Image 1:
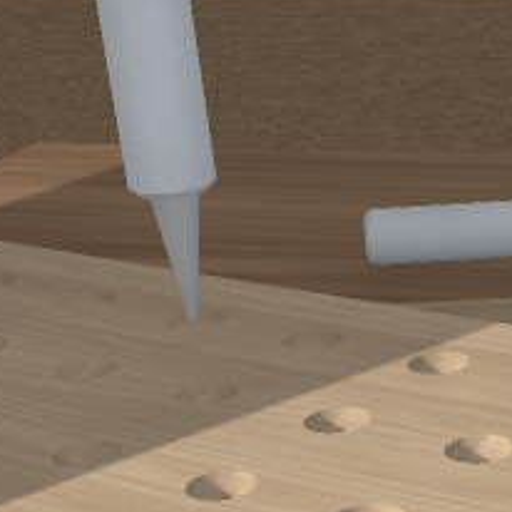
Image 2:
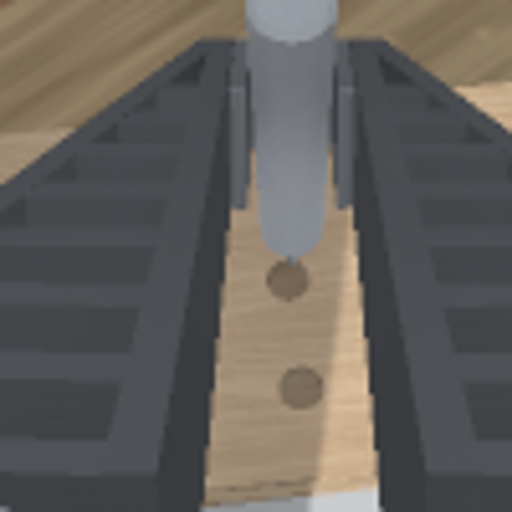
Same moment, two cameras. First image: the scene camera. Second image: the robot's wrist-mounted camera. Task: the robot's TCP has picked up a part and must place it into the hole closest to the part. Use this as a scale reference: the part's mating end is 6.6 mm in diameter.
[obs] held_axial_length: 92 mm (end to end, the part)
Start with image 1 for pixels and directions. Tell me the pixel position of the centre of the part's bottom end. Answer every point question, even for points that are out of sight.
[193, 317]

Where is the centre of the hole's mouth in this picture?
[207, 393]

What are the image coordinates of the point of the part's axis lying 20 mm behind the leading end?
[170, 170]

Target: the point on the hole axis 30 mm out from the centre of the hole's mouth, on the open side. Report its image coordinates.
[173, 178]

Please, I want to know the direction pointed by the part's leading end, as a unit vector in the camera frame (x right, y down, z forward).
[0.06, 0.89, 0.46]

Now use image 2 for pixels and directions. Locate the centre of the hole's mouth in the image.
[288, 280]

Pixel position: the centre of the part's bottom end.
[291, 264]

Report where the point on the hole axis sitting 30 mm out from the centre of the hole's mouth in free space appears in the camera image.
[287, 223]

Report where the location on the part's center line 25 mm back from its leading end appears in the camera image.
[291, 213]

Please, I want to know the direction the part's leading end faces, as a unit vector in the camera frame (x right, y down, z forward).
[0.01, 0.46, 0.89]

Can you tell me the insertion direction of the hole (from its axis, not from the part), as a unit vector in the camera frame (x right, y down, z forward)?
[0.01, 0.47, 0.88]

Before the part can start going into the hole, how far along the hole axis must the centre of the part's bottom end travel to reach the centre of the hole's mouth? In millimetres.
11 mm

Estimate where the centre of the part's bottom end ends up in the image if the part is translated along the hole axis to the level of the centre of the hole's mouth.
[291, 284]

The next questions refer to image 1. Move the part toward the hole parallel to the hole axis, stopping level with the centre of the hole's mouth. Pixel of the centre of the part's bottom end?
[206, 396]

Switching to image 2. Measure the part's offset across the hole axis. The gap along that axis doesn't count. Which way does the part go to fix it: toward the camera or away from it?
Away from the camera, 1 mm.

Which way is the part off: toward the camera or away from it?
Toward the camera, 1 mm.
